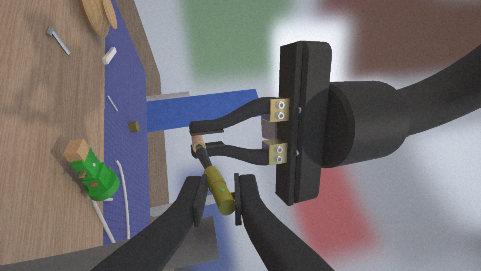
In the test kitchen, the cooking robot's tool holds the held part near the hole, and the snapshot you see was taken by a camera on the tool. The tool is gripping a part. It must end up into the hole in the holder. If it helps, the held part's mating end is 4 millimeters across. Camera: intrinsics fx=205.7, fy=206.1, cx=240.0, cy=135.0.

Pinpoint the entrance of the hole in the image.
(199,147)
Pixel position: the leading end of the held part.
(200,149)
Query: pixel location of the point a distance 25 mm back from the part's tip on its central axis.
(208,167)
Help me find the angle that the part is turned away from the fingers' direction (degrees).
18°
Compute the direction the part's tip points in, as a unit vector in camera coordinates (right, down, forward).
[-0.34, -0.28, 0.90]
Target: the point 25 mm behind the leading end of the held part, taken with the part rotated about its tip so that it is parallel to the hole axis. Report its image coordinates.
(203,166)
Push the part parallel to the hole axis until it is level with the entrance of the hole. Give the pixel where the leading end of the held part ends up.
(199,145)
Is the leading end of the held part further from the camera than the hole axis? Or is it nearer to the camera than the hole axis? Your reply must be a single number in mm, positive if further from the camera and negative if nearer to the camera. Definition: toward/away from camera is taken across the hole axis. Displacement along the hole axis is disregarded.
-1.0
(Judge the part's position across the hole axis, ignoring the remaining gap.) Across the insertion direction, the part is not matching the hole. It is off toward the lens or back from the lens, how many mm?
Toward the lens, 1.0 mm.
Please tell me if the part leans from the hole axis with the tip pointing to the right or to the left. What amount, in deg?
Left, 5°
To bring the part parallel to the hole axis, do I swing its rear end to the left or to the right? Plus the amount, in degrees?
Left, 5°
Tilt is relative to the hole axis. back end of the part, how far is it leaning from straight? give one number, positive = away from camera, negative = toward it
+3°
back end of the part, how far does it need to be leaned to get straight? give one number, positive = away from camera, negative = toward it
-3°
